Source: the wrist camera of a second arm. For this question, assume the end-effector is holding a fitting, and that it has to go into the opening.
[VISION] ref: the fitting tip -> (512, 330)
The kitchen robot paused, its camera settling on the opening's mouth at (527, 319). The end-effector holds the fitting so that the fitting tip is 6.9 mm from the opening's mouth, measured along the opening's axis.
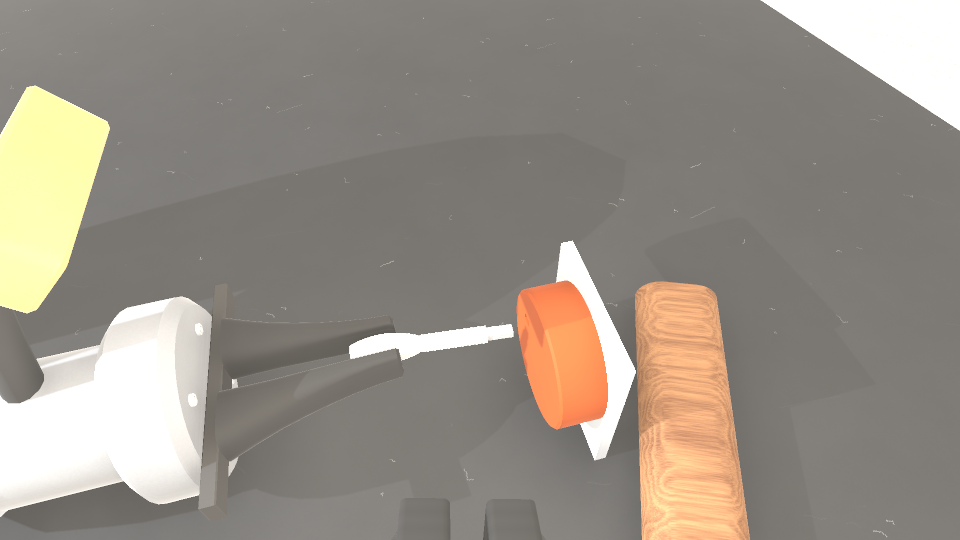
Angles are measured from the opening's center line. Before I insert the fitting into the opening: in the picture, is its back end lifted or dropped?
Lifted
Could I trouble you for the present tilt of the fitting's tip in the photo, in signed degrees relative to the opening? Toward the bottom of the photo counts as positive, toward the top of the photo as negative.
+4.4°
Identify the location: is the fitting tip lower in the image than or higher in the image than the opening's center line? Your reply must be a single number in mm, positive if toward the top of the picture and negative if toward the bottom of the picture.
-3
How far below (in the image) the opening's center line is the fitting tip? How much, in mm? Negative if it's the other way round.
3
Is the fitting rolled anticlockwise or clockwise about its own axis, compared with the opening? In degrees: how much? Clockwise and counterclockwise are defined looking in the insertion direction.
Hard to tell from this view: somewhere between 24.0° clockwise and 15.0° anticlockwise. A closer look or another angle would help.
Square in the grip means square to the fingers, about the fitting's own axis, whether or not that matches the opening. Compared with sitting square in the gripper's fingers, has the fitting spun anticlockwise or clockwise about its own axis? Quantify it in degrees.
Unclear from this view: probably between 34.0° clockwise and 5.0° anticlockwise. I'd look again from closer, or from another side.
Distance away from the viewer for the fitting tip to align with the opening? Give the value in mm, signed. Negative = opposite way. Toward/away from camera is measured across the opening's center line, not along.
-2
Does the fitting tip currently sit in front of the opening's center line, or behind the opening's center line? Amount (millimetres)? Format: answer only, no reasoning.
behind, 2 mm
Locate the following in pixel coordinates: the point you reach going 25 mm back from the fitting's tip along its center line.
(455, 338)
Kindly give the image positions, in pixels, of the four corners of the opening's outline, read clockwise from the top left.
(525, 312), (529, 322), (528, 327), (524, 317)
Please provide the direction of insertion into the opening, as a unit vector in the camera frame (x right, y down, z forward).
[0.97, -0.20, 0.15]
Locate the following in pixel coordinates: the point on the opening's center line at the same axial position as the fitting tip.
(511, 323)
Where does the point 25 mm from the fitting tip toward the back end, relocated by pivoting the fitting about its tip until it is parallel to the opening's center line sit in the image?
(456, 343)
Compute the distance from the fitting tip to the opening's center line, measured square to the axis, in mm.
4 mm
